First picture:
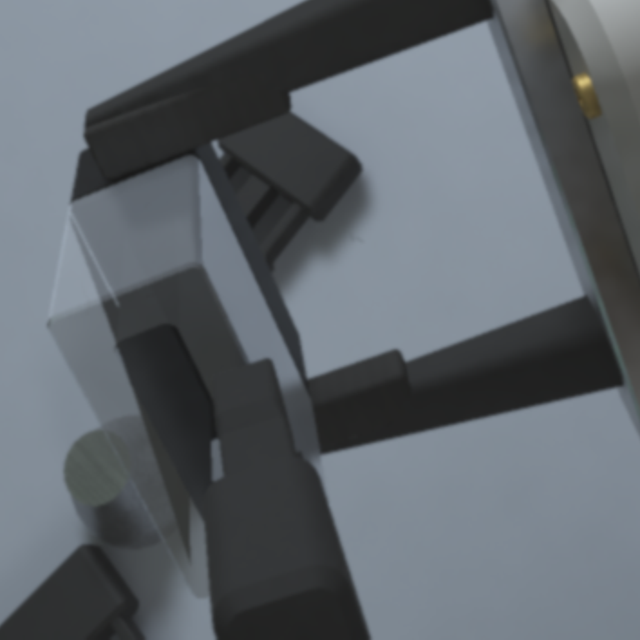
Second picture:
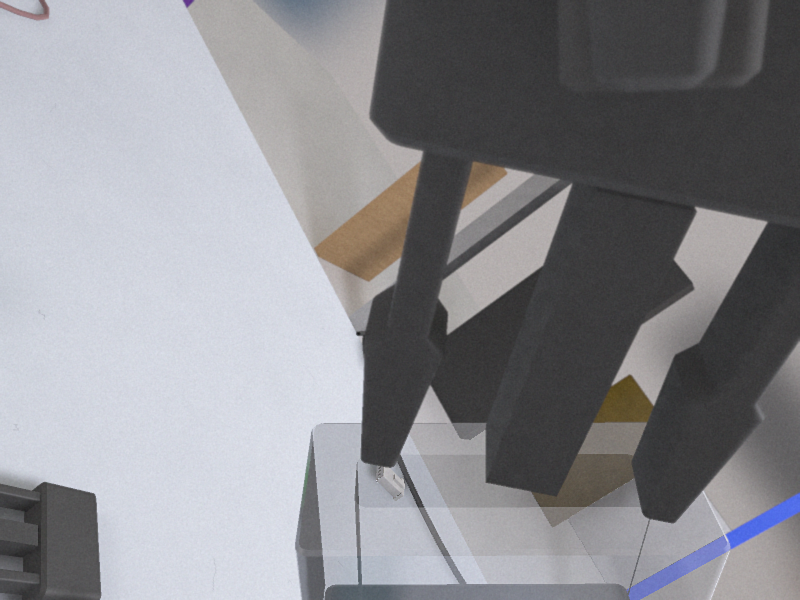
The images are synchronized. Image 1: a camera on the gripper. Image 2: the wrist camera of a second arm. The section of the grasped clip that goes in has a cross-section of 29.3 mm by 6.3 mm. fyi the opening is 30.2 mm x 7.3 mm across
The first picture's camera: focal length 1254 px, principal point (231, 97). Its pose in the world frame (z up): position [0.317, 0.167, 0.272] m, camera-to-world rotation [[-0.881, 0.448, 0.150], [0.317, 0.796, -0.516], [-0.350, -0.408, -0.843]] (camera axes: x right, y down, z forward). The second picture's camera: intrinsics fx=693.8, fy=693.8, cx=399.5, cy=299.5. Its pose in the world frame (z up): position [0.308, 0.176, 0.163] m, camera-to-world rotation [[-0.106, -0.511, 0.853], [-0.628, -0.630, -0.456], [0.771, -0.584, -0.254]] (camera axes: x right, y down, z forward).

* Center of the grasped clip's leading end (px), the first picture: (278, 483)
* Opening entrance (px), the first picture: (197, 441)
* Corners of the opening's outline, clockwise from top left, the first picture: (110, 344), (173, 319), (279, 533), (220, 554)
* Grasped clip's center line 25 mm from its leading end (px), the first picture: (308, 628)
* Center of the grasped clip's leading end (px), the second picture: (518, 463)
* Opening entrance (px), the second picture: (502, 479)
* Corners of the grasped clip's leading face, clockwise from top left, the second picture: (370, 406), (662, 464), (678, 524), (359, 462)
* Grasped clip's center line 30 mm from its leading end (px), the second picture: (656, 133)
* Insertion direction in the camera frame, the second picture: [0.00, 0.85, 0.53]
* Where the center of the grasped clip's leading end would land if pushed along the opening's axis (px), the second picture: (506, 547)
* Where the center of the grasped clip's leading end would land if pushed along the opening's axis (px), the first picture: (271, 420)

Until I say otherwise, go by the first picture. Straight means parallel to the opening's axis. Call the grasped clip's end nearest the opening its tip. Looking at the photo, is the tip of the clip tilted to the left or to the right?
To the left.

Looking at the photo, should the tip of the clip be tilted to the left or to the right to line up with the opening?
To the right.

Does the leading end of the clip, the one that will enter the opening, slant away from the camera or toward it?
away

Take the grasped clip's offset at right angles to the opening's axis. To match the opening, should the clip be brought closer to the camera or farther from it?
Farther

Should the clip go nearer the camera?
No

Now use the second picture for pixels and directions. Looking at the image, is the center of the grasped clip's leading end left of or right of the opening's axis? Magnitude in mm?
Right, 1.2 mm

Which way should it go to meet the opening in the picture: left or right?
Left

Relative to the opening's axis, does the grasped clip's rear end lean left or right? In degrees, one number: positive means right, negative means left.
+10

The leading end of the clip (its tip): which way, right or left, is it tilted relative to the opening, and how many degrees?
Left, 10°
